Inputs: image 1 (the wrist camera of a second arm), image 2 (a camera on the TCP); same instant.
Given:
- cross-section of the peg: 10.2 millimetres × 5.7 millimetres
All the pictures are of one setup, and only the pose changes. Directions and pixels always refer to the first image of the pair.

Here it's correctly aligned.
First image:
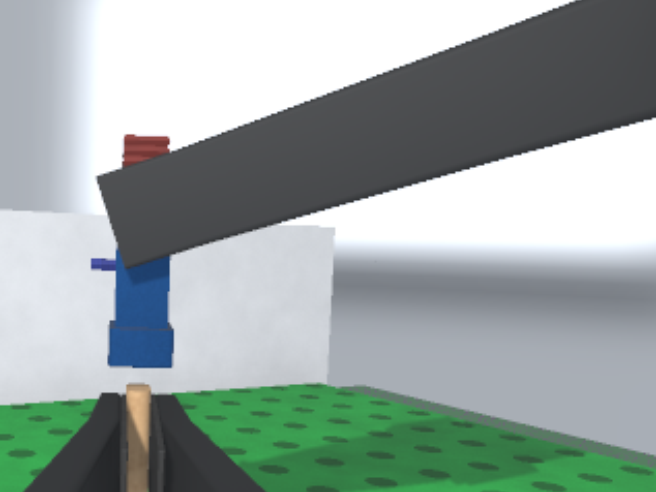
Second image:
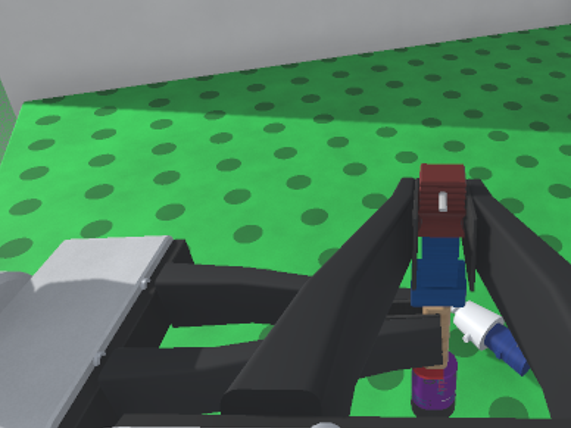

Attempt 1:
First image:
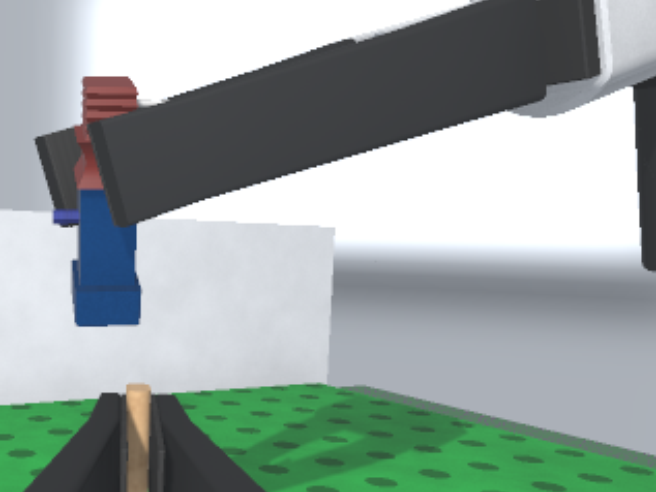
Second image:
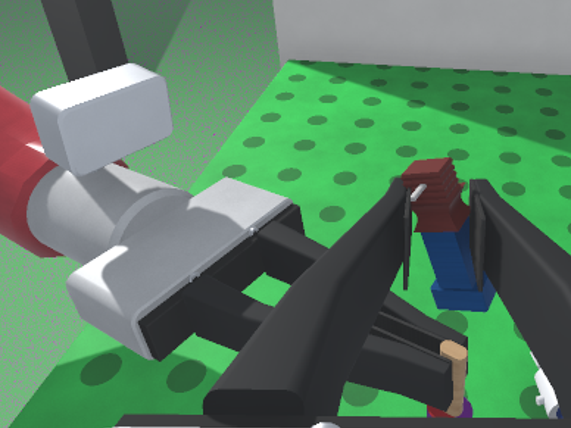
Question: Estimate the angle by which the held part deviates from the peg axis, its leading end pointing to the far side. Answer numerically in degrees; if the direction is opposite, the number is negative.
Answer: +20.6

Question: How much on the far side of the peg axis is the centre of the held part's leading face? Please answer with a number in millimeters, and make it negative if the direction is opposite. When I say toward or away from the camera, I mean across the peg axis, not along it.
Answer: +0.4

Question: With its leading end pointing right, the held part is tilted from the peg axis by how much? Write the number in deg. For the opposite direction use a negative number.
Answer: -0.2

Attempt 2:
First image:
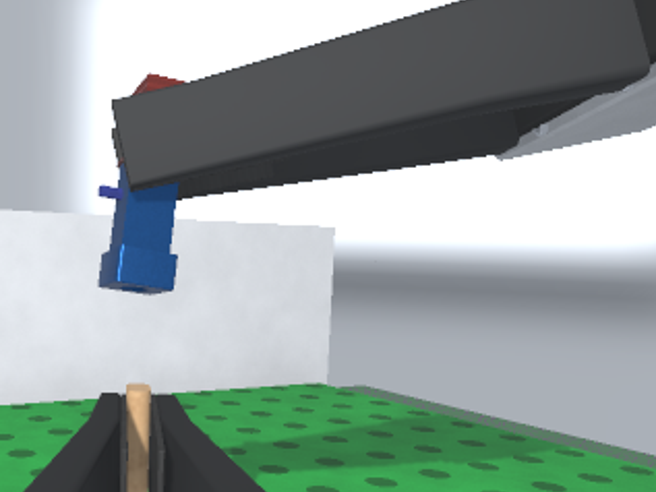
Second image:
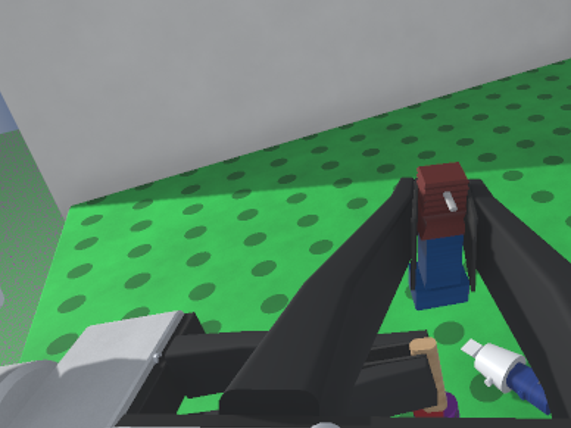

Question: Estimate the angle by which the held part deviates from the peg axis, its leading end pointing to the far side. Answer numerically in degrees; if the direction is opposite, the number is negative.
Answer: -9.6

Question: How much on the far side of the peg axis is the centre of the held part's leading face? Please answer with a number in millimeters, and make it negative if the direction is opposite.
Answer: +8.7

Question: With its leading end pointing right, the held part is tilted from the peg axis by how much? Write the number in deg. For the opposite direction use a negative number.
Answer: -5.5
